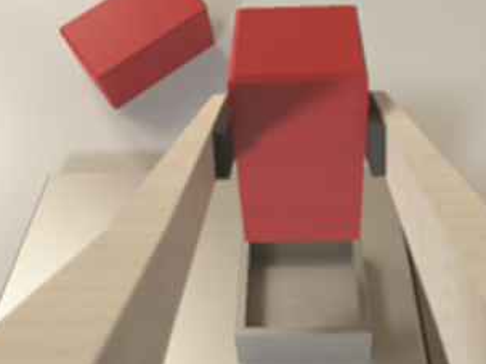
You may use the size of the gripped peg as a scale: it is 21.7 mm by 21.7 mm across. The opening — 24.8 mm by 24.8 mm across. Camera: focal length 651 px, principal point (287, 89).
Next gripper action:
It's lined up and straight, so push it straight in.
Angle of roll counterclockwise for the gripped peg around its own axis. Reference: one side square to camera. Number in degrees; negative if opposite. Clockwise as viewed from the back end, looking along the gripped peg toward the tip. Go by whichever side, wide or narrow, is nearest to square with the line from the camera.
0.0
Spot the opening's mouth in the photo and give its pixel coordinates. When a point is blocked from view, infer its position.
(301, 277)
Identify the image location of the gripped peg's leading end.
(301, 201)
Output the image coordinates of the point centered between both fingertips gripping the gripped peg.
(298, 112)
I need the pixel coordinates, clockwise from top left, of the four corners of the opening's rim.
(249, 234), (351, 232), (361, 325), (244, 328)
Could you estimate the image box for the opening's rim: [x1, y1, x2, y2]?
[244, 232, 361, 328]
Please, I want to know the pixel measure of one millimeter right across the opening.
4.4
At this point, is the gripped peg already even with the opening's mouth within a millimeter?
no
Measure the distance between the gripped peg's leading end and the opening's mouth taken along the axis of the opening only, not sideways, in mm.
25.0 mm
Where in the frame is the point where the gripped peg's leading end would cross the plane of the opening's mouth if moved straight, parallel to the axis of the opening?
(303, 276)
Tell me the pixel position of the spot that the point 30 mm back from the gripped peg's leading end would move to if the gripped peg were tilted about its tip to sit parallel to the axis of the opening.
(298, 84)
